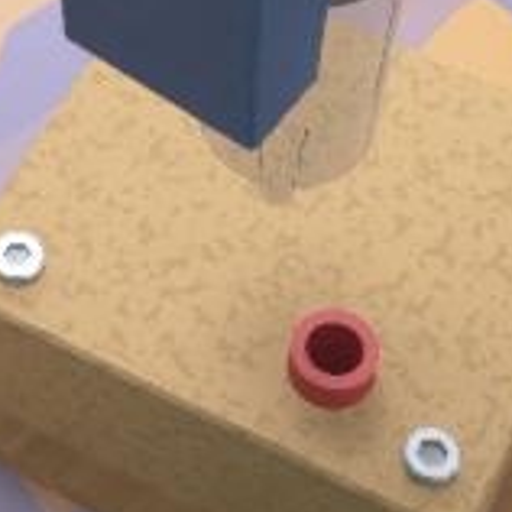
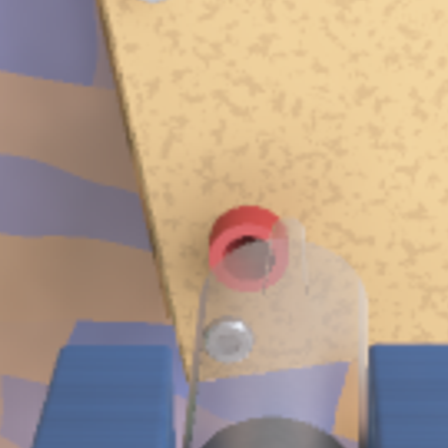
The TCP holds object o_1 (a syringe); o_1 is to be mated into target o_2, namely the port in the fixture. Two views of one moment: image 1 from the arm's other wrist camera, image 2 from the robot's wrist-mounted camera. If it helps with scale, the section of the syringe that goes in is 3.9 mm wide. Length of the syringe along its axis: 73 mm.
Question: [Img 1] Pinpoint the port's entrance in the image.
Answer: [334, 348]
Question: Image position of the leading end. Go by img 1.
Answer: [275, 190]
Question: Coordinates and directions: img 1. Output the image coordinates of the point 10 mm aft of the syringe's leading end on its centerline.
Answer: [284, 129]
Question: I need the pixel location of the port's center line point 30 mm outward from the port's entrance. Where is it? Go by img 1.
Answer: [371, 158]
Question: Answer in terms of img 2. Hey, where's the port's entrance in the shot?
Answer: [248, 258]
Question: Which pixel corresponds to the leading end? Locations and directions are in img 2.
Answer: [288, 231]
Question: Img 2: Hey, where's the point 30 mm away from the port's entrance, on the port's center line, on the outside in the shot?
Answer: [246, 436]
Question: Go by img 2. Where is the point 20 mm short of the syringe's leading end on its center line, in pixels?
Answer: [281, 357]
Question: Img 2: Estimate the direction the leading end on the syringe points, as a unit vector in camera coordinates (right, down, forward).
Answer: [0.01, -0.56, 0.83]
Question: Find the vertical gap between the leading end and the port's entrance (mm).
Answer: 11.5
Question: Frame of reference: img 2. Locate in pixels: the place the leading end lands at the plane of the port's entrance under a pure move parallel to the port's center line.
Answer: [287, 171]
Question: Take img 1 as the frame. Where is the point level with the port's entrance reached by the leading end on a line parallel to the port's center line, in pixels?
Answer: [266, 259]
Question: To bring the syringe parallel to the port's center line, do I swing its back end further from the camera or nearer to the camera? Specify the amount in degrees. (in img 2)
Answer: 2° nearer
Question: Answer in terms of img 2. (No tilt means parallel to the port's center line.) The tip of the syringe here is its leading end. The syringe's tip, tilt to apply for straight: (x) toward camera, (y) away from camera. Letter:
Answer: y
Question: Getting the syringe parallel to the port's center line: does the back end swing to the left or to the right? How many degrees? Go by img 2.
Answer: 2° right
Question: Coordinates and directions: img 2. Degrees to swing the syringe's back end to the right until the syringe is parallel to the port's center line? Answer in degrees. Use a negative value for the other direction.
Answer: 2
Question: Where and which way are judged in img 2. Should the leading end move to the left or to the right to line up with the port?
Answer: Left
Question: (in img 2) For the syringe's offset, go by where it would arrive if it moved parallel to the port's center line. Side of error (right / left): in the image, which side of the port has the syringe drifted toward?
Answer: Right
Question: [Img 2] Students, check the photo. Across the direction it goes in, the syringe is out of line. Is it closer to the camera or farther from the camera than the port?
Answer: Closer
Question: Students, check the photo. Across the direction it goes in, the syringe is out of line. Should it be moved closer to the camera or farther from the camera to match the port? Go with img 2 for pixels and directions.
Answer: Farther
